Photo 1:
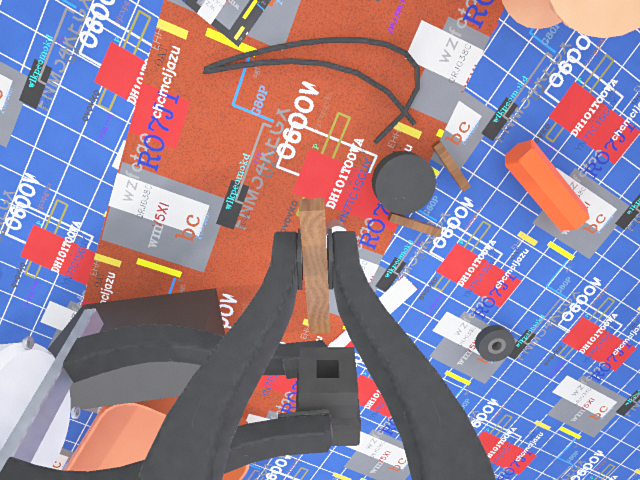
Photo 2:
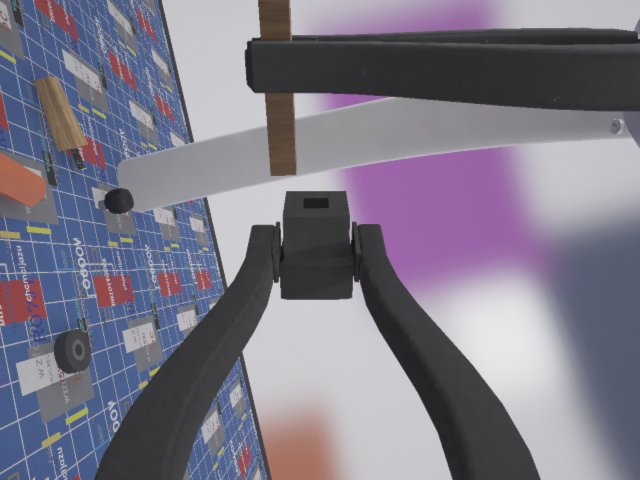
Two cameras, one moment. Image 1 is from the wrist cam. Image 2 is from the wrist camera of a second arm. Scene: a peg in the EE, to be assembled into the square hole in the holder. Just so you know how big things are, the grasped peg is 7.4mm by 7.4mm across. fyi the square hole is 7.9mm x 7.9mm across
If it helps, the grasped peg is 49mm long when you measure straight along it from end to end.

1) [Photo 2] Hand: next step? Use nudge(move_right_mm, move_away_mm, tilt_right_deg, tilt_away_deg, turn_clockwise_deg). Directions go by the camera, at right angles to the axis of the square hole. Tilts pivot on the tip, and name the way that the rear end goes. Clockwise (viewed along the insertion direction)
nudge(9.5, 2.3, 1, 3, 0)

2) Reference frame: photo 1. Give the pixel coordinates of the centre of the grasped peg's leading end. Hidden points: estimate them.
(319, 325)

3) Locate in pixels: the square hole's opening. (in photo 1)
(327, 368)

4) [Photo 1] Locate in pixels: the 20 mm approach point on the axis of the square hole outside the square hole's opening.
(328, 327)

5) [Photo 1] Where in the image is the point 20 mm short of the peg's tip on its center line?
(316, 281)

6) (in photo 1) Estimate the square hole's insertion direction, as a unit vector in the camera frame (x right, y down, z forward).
[0.00, 0.83, 0.56]

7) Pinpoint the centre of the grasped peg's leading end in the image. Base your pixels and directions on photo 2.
(284, 170)

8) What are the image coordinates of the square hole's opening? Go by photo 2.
(316, 203)

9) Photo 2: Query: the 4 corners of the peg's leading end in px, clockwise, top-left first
(272, 166), (297, 165), (296, 175), (270, 175)

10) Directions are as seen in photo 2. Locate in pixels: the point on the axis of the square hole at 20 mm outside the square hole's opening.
(315, 140)

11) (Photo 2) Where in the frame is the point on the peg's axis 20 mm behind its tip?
(280, 102)

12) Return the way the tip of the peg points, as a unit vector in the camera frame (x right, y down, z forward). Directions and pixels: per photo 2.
[0.01, 0.86, 0.52]

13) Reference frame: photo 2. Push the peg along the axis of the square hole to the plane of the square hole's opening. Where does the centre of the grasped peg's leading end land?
(285, 206)

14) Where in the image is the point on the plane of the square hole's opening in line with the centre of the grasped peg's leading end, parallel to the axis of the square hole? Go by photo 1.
(319, 348)

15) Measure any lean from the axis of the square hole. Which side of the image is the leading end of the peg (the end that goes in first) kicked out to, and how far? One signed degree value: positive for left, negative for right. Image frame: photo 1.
-3°

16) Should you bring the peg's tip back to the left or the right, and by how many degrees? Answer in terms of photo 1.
The left, 3°
